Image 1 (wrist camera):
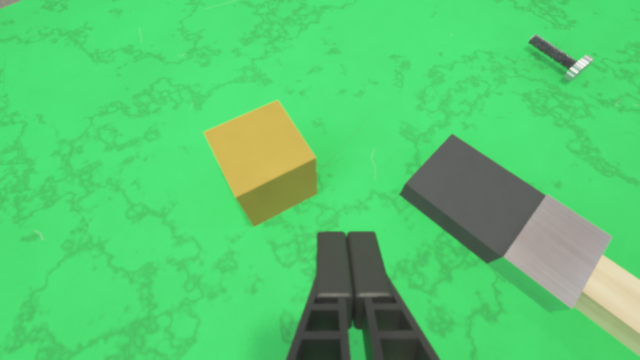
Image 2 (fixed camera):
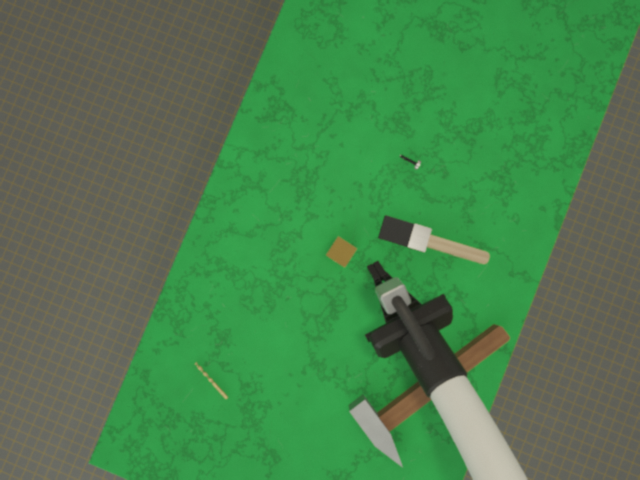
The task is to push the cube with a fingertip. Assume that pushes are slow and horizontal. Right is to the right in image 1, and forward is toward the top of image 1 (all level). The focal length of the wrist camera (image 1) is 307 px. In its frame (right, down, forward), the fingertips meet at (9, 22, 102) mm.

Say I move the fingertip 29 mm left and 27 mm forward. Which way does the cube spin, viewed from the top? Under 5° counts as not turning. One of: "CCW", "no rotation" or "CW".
CW

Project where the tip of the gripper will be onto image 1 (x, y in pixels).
(264, 176)
